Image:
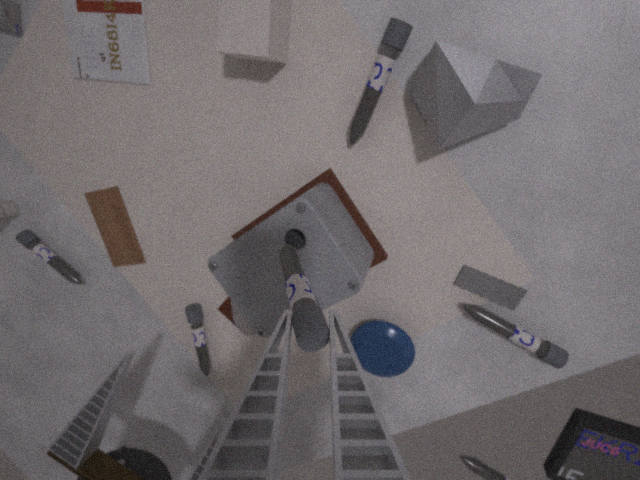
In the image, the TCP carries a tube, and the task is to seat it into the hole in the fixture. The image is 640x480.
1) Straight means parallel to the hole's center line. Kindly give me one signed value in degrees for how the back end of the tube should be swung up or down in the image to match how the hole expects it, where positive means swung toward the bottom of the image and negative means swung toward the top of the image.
-10°

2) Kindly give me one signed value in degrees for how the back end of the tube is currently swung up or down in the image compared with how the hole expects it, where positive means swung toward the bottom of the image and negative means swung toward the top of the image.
+10°

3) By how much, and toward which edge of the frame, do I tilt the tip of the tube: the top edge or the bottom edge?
10° toward the bottom edge

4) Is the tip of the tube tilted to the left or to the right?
The tip is tilted to the left.

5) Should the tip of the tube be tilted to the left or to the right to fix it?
The tip should be tilted to the right.

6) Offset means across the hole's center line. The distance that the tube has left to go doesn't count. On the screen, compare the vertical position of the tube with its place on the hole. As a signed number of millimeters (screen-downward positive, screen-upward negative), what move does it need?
+1.0 mm

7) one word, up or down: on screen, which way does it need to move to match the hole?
down

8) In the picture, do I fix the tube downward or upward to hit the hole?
Fix it downward in the picture.

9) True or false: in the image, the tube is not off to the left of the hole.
False

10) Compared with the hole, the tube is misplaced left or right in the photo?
Left

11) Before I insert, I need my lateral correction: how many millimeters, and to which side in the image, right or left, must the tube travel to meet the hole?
1.4 mm, right
